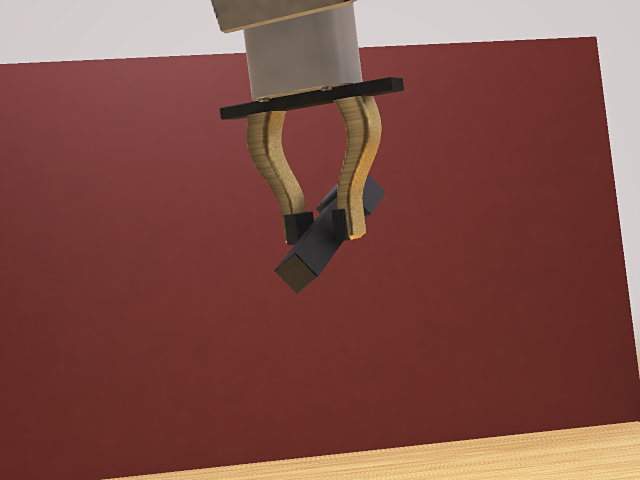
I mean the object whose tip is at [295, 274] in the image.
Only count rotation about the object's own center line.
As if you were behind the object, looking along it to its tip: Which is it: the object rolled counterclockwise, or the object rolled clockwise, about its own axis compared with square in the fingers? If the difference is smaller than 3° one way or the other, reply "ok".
Clockwise
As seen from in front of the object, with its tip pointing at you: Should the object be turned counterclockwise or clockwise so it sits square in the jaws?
Clockwise
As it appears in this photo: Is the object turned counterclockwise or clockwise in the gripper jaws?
Counterclockwise
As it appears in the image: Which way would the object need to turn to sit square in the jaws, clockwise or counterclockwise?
Clockwise
